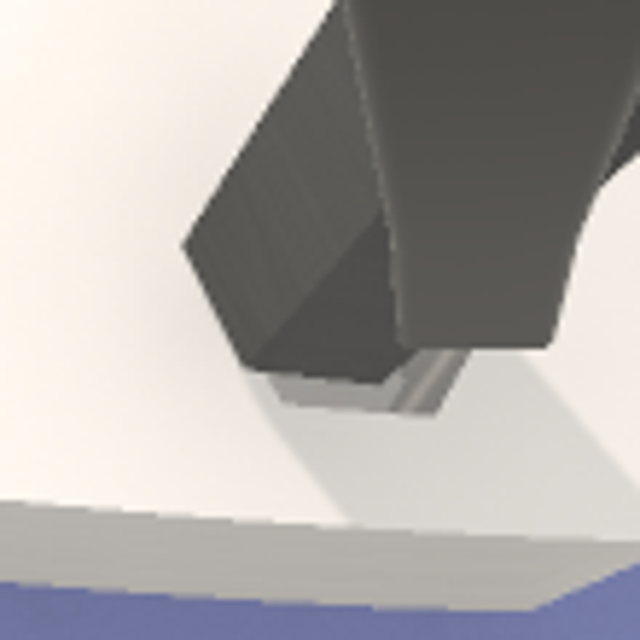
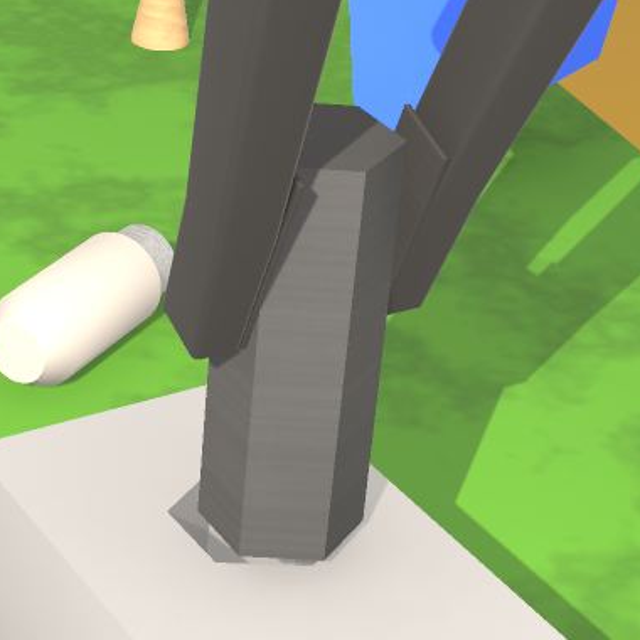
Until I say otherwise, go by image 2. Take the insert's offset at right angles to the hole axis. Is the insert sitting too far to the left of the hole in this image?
No
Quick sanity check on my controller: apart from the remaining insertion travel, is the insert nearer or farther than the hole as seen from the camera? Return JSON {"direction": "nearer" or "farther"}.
{"direction": "nearer"}
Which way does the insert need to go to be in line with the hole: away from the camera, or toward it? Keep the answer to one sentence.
It needs to go away from the camera.
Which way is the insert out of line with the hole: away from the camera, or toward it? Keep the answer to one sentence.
It is out of line toward the camera.
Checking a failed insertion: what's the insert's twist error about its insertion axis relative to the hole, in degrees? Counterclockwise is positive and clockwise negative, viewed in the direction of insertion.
-2°
